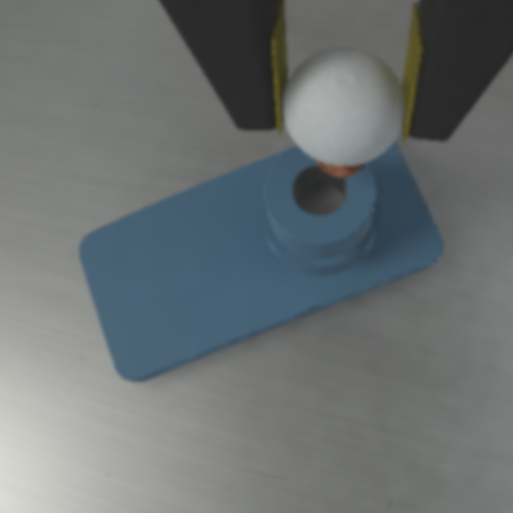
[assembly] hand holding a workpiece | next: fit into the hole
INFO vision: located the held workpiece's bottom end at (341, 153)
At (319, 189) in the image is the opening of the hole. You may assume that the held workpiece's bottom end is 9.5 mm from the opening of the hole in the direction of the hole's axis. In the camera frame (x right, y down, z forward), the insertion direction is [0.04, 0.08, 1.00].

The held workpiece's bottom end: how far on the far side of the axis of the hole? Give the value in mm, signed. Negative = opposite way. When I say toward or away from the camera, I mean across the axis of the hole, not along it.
5.0

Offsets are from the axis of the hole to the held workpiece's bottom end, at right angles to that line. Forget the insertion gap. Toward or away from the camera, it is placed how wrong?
Too far away from the camera

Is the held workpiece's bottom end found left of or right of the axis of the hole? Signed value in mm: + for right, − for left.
4.8

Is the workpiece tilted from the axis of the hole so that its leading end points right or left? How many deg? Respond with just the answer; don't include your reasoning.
right, 0.2°

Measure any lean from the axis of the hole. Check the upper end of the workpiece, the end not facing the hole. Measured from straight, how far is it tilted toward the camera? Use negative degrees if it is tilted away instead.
5.6°

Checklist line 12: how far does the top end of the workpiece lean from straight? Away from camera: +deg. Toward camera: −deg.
-5.6°
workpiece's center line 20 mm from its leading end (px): (343, 118)
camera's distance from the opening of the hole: 14.1 cm
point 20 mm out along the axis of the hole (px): (318, 153)
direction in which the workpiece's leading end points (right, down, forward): [0.04, -0.01, 1.00]
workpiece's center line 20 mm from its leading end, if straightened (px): (343, 109)
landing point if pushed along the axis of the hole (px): (340, 170)
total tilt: 5.6°
